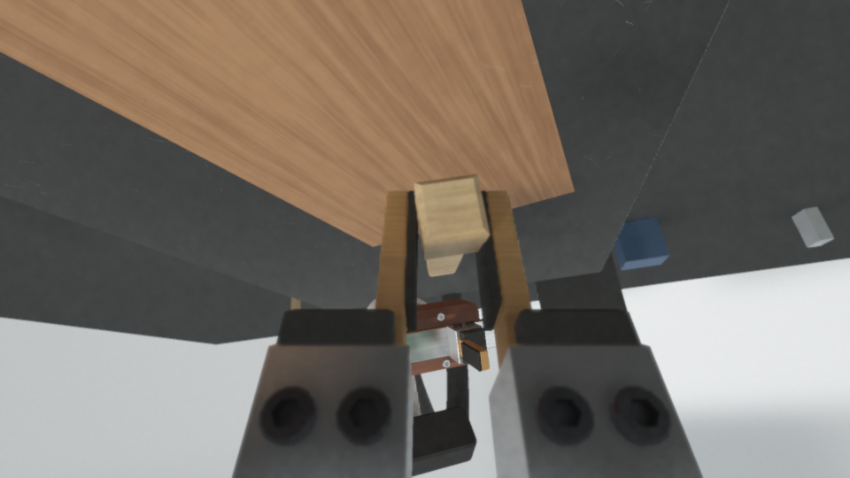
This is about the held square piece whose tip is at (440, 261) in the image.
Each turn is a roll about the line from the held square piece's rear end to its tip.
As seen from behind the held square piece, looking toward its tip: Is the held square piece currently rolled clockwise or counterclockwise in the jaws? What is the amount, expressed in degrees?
Counterclockwise, 9°
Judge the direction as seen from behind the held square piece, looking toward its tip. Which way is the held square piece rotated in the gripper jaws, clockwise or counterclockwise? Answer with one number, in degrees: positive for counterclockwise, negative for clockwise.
+9
